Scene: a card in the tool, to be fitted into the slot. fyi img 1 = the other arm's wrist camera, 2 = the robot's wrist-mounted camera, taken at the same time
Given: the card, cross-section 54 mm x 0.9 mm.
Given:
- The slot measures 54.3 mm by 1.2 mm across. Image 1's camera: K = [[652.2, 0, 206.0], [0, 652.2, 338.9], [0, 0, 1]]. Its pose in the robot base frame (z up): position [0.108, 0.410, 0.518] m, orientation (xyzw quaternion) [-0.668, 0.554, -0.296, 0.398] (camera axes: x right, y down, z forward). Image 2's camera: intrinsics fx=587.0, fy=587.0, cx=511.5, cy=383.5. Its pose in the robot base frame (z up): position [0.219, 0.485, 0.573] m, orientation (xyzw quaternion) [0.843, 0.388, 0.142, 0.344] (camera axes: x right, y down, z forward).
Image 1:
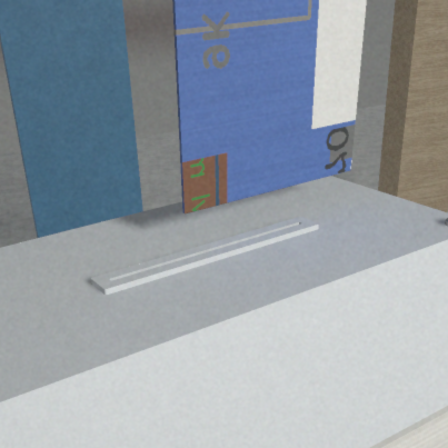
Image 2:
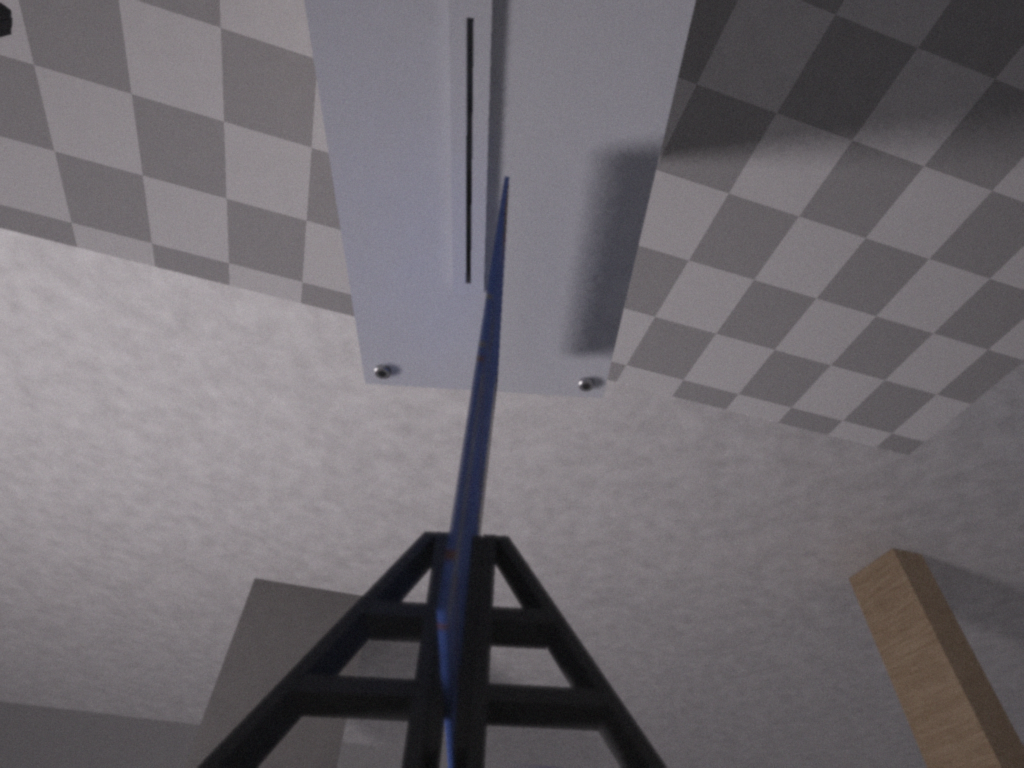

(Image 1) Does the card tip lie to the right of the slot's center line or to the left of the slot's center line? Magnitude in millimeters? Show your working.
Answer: Tip at (272, 190), slot at (213, 249)
Gap along the axis ≈ 7.2 mm
Pushed straight in, it lands at (272, 217)
Its miss has a component of 59.9 px to the right
Scale that way ≈ 4.0 px/mm
Offset = 59.9 / 4.0 = 15.0 mm
Answer: 15.0 mm right

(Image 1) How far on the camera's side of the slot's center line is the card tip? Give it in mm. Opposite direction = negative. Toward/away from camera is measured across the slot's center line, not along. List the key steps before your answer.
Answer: Image 1: tip at (272, 190), slot at (213, 249)
Image 2: tip at (500, 292), slot at (469, 171)
Let g be the gap along the axis, d the offset away from image 1's camera, and s the offset to the right in image 1
s ≈ 15.0 mm
In image 1 it looks 14.2 mm out along the axis: 0.92 g + 0.38 d - 0.02 s = 14.2
In image 2 it looks 11.9 mm across the axis (right is positive): 0.9 d - 0.44 s = 11.9
Solving: g = 7.3 mm, d = 20.6 mm
Answer: -20.6

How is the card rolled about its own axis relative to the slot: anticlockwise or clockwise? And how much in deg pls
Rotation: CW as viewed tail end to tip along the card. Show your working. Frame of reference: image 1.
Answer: Across its tip, its midline runs from (188, 212) to (346, 171)
Matched to the slot, that would run from (188, 212) to (346, 171)
So it's rolled about 0°
Answer: 0 degrees

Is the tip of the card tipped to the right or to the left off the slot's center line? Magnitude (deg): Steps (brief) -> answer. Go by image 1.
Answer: Tip at (272, 190)
30 mm back along its center line: (276, 66)
If it were straight, that would be at (273, 65)
The difference has a component of 2.5 px to the right
At about 4.29 px/mm, that's 2.5 / 4.29 = 0.6 mm
Its tail end leans asin(0.6 / 30) = 1° that way, so its tip points to the left
Answer: 1 degree left

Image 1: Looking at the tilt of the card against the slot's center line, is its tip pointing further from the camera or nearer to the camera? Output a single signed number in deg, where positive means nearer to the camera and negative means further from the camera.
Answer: -1

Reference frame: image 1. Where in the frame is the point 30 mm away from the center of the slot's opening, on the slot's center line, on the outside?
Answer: (207, 118)

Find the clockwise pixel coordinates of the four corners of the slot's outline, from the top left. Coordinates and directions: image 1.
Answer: (113, 277), (296, 223), (299, 224), (115, 279)

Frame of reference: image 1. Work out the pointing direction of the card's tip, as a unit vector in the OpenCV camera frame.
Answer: [0.03, 0.85, 0.53]

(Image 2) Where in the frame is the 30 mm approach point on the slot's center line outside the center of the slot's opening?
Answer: (454, 248)

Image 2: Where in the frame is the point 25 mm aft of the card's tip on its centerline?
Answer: (491, 367)

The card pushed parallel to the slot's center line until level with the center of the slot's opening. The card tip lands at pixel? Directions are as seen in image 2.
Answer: (502, 274)

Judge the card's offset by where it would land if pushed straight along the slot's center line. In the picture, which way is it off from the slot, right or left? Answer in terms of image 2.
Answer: right

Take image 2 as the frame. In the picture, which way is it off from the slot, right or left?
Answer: right
